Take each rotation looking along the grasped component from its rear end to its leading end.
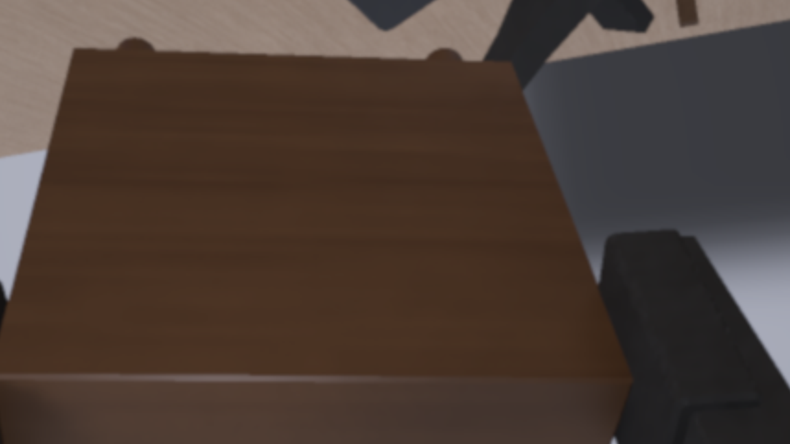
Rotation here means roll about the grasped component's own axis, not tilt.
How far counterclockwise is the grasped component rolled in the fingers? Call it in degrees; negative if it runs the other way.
-7
